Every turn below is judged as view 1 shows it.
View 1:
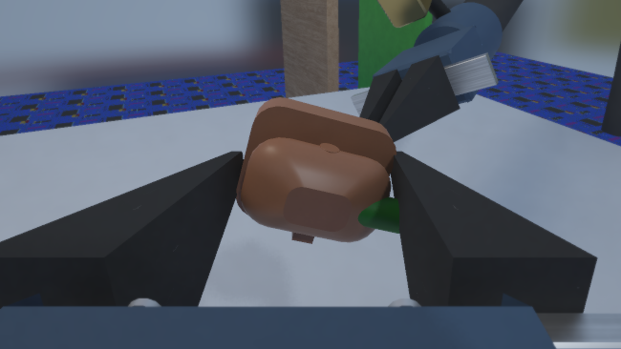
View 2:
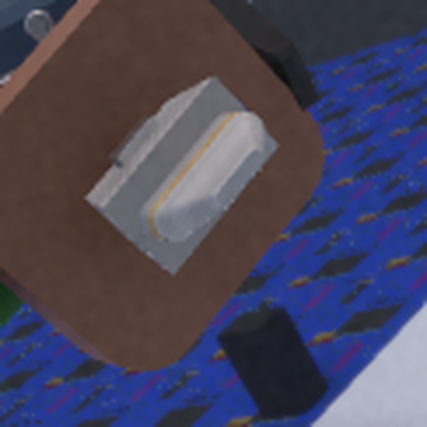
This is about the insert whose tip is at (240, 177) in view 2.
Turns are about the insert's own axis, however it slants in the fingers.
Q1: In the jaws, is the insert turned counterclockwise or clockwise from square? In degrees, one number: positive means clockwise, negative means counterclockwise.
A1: 17
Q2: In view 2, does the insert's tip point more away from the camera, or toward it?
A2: toward
